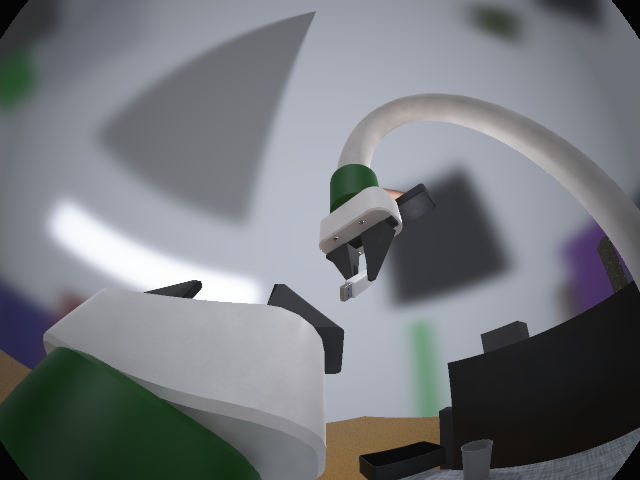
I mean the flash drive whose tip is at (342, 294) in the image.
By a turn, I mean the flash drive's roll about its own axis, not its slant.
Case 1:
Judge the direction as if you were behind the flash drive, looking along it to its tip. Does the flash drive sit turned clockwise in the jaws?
no

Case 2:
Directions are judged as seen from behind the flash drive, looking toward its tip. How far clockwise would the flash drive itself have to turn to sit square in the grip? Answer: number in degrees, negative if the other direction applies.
28
